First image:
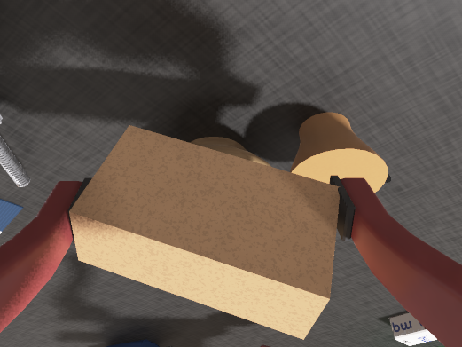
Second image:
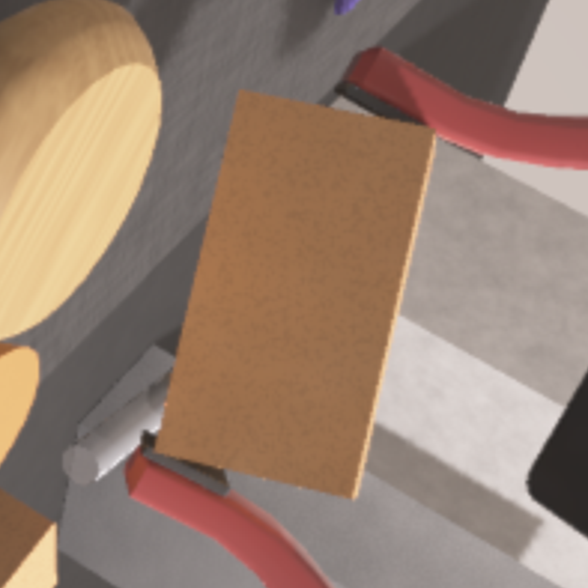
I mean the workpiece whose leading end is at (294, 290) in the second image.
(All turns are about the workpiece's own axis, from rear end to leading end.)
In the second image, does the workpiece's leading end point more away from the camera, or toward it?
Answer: toward

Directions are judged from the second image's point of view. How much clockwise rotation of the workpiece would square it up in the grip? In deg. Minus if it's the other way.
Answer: +17

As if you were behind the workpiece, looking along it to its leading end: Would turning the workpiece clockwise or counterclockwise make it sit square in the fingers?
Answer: counterclockwise

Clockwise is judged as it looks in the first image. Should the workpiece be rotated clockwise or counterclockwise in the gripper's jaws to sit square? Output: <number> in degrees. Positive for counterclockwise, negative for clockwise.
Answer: +17
